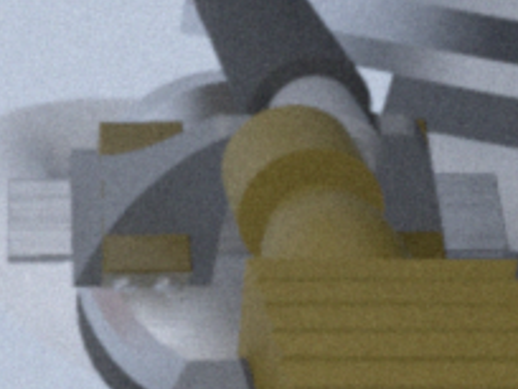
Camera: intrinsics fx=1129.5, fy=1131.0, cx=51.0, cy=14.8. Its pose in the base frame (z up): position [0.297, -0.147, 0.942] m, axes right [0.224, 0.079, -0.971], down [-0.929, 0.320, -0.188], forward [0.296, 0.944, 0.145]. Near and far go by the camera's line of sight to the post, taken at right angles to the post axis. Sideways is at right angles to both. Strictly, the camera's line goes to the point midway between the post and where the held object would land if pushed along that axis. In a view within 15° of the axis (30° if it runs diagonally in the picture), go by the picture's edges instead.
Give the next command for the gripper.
Move the grasped cover 6.5 mm right and 4.4 mm farther from the camera. Then push it straight on.
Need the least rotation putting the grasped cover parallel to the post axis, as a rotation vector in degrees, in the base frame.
[0, 0, 1]
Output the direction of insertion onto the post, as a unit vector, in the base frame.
[0.58, 0.78, 0.21]
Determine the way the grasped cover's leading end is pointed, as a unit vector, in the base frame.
[0.60, 0.77, 0.21]
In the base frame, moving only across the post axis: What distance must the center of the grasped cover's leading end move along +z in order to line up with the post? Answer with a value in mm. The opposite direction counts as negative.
-7.7
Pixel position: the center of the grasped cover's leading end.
(289, 165)
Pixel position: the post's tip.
(338, 167)
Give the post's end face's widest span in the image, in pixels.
74
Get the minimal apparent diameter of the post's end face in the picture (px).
64
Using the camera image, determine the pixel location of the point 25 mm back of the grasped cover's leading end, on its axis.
(329, 255)
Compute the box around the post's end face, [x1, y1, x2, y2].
[302, 134, 375, 199]
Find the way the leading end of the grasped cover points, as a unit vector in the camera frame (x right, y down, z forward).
[-0.01, -0.35, 0.94]
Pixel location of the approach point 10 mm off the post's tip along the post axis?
(356, 199)
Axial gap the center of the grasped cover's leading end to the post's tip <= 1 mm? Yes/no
yes
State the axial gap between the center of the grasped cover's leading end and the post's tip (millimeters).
0.7
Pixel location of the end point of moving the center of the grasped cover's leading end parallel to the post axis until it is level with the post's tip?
(288, 162)
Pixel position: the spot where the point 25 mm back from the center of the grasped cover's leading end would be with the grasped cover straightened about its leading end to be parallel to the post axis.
(329, 252)
